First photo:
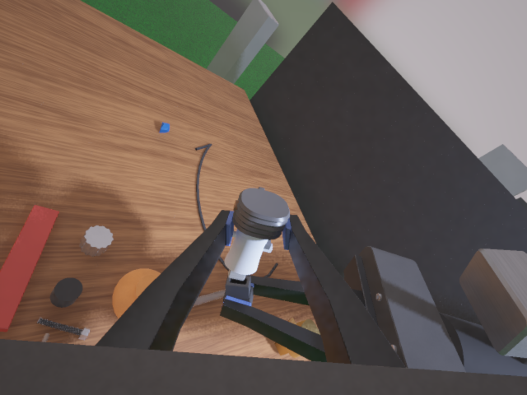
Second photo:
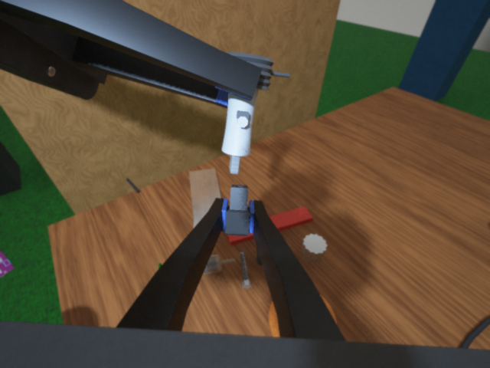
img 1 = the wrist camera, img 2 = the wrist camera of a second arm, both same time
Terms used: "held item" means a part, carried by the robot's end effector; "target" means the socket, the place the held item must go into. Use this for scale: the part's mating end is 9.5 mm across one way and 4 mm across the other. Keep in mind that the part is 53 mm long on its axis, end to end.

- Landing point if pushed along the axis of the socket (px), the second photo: (232, 185)
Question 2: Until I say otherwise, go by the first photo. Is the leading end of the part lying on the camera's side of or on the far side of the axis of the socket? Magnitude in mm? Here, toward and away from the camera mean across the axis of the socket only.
Camera's side, 3 mm
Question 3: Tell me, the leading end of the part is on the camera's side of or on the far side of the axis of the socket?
Camera's side
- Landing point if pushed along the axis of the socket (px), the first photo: (236, 284)
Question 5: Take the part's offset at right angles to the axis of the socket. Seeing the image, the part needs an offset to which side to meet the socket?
The right
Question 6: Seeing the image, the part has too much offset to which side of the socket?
The left
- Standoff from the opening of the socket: 8 mm
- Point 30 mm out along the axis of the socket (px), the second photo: (243, 127)
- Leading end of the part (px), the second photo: (233, 170)
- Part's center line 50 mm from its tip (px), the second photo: (246, 65)
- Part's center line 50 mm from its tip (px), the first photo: (263, 207)
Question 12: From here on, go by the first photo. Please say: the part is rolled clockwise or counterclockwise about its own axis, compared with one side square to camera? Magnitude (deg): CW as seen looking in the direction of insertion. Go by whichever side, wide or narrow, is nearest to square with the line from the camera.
Counterclockwise, 13.4°
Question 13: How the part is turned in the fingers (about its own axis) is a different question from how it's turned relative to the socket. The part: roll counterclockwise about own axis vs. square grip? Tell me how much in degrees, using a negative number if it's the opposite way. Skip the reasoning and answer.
2.9
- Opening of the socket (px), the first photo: (238, 280)
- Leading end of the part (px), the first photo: (235, 276)
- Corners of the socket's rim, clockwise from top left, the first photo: (231, 276), (246, 278), (245, 284), (229, 281)
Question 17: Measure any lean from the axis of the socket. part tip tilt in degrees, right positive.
-16.2
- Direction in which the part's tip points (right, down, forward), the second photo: [-0.12, 0.94, 0.33]
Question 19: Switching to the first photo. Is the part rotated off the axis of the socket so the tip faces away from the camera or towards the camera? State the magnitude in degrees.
Towards, 0.5°
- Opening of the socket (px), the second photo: (239, 185)
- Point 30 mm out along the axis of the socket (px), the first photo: (237, 243)
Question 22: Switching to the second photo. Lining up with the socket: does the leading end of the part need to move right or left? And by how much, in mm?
Right, 4 mm
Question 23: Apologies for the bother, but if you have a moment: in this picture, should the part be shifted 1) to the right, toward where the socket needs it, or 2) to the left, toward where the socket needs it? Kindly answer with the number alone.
1
